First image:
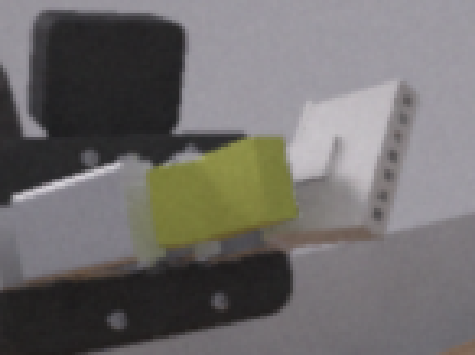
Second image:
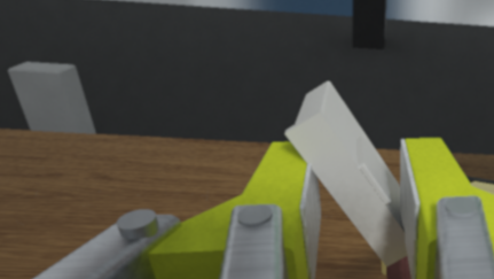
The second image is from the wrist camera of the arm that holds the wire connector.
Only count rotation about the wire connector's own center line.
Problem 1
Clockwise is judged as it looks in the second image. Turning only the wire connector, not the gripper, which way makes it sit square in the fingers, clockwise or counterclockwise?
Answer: clockwise

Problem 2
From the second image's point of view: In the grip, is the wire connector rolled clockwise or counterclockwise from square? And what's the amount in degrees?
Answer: 31° counterclockwise

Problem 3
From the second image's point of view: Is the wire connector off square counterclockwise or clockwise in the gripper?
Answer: counterclockwise

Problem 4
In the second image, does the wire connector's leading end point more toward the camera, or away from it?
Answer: away
